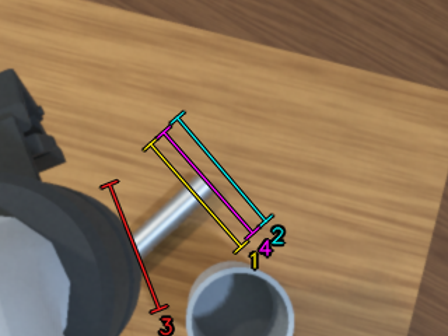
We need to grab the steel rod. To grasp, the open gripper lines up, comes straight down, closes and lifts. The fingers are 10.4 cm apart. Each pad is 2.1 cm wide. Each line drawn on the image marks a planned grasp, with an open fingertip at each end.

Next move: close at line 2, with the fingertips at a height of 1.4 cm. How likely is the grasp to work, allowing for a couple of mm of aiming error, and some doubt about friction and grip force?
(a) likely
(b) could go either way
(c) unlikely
c
